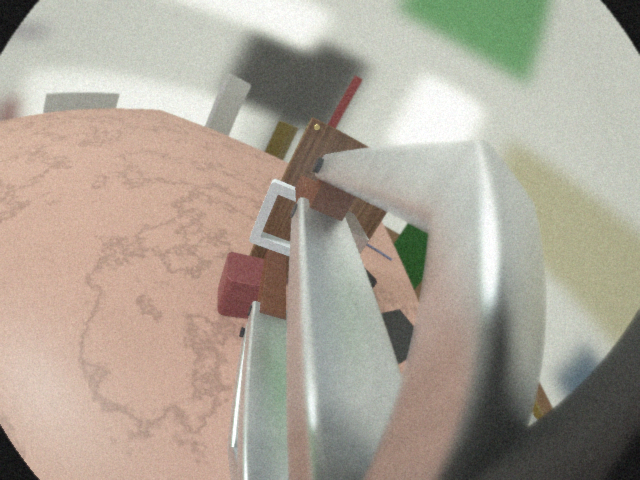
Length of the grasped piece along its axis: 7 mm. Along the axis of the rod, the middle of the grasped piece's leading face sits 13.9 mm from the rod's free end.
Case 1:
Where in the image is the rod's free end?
[347, 247]

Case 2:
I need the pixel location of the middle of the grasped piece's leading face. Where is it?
[291, 220]

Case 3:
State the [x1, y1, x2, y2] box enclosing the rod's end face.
[326, 228, 369, 264]

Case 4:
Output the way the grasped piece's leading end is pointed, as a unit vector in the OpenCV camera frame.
[-0.12, -0.48, 0.87]

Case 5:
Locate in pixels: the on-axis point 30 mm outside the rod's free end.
[358, 275]

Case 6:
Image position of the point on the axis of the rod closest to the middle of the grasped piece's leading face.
[352, 259]

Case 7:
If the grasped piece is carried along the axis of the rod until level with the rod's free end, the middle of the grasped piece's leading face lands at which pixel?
[291, 210]

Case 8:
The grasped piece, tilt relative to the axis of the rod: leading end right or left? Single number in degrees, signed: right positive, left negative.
-1

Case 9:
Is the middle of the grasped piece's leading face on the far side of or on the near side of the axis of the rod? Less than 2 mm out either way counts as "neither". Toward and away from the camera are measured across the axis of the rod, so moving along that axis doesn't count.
near side

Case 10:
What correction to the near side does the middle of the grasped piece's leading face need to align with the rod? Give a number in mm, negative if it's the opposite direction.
-33.1

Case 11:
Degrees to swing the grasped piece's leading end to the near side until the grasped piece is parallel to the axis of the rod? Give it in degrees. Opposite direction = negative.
0

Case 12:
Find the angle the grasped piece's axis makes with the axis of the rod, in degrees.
1 degree
